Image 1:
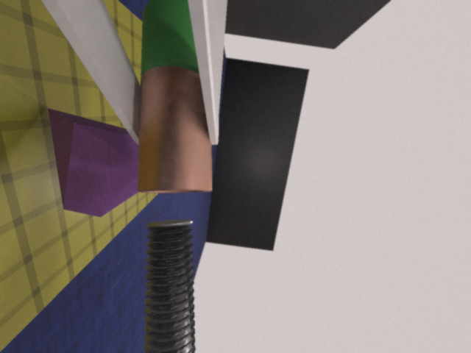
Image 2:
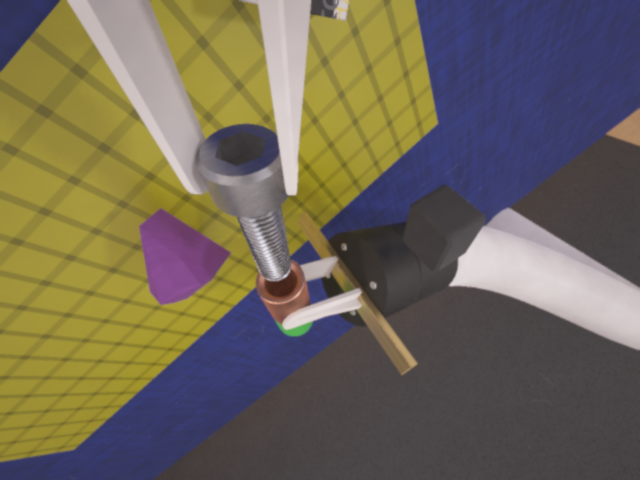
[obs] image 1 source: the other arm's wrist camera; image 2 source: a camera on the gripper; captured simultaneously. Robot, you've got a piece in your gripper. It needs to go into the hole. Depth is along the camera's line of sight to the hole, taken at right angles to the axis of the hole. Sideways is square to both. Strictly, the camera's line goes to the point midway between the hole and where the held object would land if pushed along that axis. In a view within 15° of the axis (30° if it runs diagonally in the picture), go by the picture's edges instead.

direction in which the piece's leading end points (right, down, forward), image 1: [-0.05, -0.99, 0.15]
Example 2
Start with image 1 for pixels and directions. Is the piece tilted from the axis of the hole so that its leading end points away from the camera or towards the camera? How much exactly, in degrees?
away, 3°
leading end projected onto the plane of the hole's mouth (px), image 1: (170, 191)
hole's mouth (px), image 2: (280, 279)
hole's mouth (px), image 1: (176, 191)
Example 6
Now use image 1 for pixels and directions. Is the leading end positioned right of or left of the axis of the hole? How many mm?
left, 2 mm
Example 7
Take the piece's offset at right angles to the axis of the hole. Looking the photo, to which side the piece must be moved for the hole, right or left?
Right
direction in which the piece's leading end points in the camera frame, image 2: [0.00, 0.54, 0.84]
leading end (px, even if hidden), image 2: (275, 266)
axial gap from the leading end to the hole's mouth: 10 mm
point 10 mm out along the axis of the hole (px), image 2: (276, 270)
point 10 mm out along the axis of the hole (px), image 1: (176, 219)
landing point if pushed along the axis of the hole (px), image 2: (279, 276)
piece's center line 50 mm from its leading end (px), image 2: (255, 197)
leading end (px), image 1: (170, 221)
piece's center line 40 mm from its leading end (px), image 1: (170, 347)
